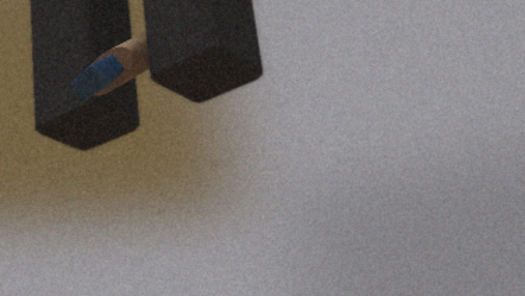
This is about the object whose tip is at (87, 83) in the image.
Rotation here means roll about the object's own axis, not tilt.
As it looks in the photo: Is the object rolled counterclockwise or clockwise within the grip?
Counterclockwise
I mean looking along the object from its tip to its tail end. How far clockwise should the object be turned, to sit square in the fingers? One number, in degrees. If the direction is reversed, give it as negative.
15
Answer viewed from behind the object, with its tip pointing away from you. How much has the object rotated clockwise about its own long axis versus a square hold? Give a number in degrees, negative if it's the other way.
15
